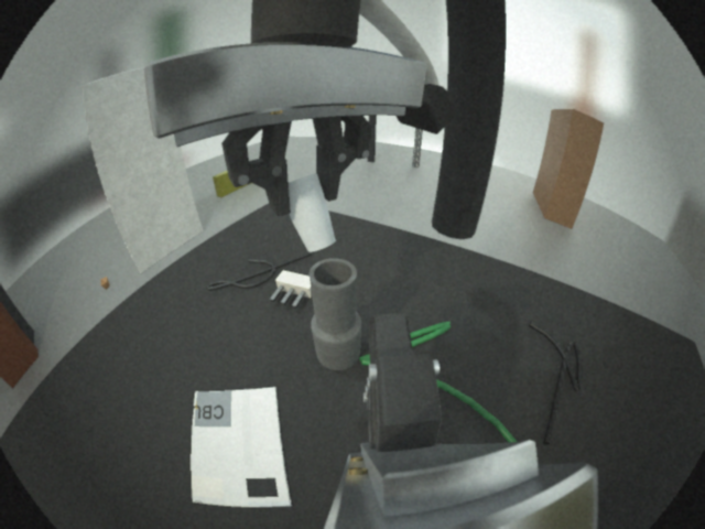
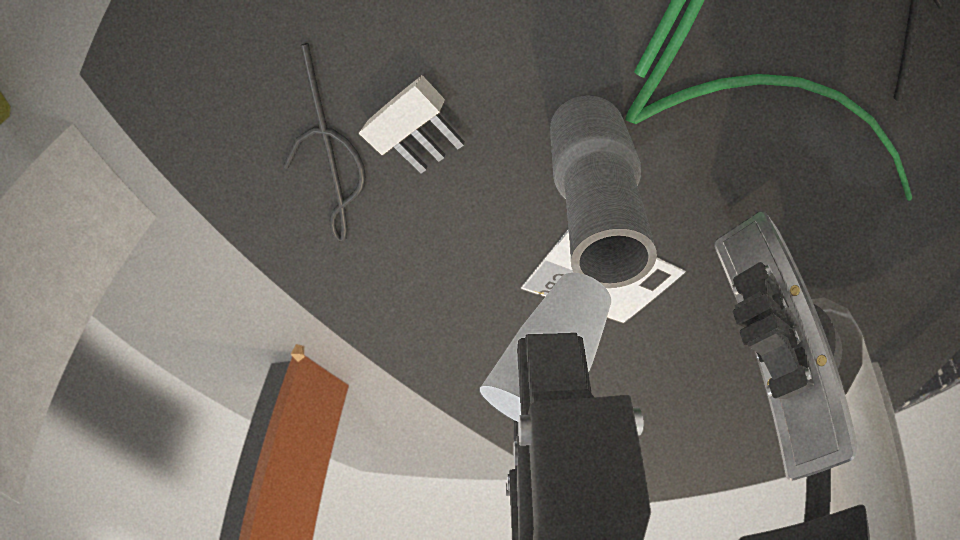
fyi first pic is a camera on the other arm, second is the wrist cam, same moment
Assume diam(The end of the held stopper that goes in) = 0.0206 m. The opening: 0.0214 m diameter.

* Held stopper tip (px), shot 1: [321, 245]
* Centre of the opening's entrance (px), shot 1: [332, 272]
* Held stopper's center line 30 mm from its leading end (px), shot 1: [302, 194]
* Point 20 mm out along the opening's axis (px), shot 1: [331, 242]
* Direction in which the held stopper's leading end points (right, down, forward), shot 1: [0.32, 0.89, 0.32]
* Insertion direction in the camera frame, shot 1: [0.00, 0.79, 0.61]
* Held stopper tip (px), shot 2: [584, 293]
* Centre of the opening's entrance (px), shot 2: [614, 261]
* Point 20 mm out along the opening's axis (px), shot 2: [622, 316]
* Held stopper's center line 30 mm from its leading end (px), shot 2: [535, 384]
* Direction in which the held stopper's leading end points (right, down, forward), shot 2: [0.51, -0.72, 0.48]
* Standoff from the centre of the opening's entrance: 12.8 mm
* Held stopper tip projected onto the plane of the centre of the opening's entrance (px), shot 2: [581, 259]
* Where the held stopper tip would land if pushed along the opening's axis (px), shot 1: [323, 263]
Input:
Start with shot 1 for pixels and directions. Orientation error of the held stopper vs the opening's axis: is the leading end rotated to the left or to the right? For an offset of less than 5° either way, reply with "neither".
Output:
Right
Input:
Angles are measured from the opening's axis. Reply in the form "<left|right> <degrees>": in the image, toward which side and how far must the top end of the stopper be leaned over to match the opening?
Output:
right 16
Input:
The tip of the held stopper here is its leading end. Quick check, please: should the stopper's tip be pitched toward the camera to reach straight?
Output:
No
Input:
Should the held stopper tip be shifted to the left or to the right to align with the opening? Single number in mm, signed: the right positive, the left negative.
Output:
5.1
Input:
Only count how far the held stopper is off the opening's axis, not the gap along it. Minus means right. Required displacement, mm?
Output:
-5.1 mm
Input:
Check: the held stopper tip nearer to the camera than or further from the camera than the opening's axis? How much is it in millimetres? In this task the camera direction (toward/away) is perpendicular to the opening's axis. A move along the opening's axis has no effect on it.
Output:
Further, 8.7 mm
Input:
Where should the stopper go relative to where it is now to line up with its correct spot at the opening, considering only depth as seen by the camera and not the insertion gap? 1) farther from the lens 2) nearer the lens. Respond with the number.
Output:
2
